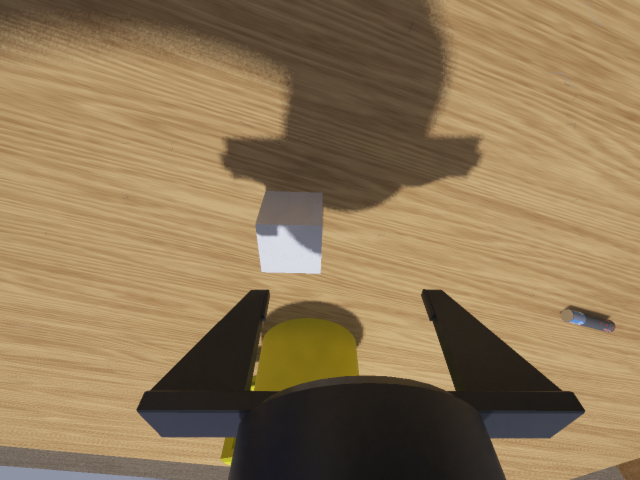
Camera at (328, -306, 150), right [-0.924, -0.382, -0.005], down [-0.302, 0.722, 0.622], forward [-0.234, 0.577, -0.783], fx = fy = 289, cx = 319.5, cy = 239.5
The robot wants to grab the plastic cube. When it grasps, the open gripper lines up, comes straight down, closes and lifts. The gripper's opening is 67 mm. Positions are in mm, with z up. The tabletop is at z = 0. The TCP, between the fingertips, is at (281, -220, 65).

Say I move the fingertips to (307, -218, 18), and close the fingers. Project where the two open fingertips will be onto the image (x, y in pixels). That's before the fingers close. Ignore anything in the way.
(235, 217) and (356, 216)

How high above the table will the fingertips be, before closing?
18 mm

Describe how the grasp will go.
It's held firmly, and lifts cleanly.

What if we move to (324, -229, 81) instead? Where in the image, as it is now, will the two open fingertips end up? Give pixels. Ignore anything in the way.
(149, 280) and (343, 280)
